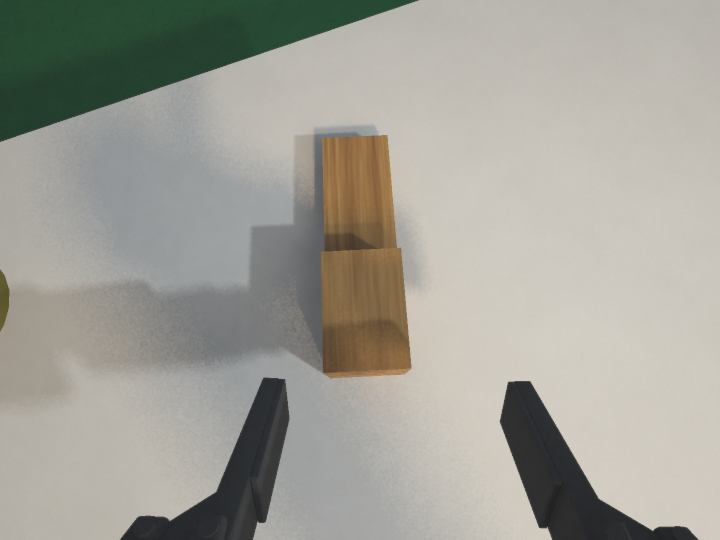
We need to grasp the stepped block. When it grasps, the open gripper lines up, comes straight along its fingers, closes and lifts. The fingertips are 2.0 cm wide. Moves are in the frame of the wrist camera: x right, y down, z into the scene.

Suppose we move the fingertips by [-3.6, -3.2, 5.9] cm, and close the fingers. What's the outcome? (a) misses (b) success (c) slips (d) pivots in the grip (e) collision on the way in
e
